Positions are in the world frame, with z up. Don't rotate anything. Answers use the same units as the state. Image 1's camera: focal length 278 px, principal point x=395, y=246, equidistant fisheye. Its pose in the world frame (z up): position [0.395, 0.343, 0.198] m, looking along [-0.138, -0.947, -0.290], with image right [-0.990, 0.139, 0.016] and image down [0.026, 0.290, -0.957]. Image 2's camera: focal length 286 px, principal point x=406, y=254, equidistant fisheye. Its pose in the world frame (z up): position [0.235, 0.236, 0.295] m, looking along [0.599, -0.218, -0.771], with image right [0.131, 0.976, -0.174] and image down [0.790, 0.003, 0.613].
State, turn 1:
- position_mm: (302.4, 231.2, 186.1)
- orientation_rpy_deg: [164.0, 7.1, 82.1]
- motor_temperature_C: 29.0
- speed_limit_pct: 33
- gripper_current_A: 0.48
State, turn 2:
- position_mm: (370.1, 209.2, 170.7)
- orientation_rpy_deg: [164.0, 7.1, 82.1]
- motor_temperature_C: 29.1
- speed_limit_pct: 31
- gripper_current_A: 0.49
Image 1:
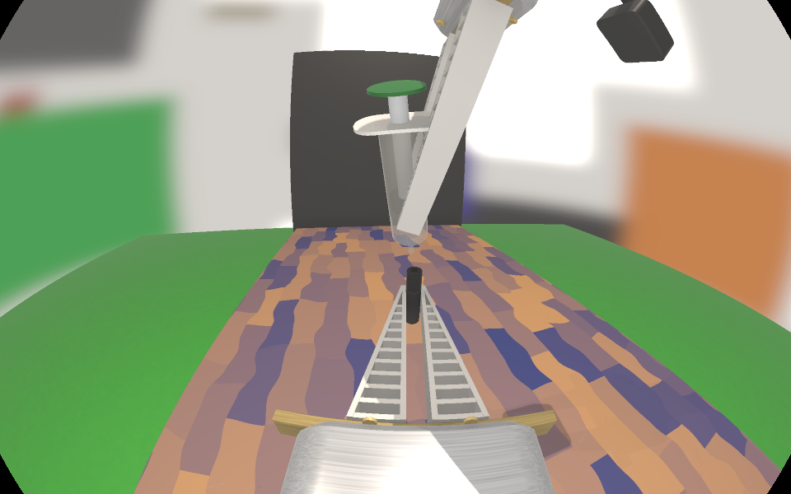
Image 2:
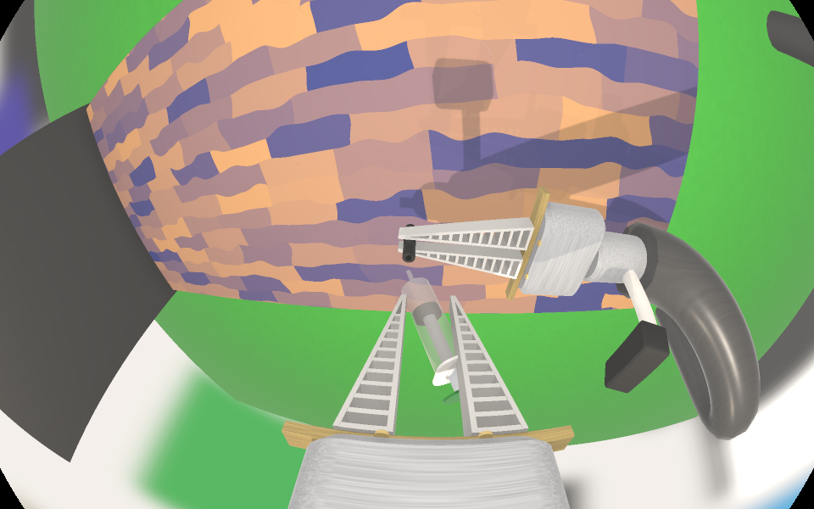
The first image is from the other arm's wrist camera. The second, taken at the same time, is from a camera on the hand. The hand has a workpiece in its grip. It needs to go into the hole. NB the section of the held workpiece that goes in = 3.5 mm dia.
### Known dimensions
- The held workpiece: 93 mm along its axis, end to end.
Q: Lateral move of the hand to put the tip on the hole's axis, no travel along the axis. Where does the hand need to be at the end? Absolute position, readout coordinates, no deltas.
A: (367.8, 209.4, 170.7)
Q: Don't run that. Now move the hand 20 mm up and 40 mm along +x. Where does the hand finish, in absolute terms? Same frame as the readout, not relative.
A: (410.1, 209.2, 190.7)
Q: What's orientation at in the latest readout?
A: [164.0, 7.1, 82.1]
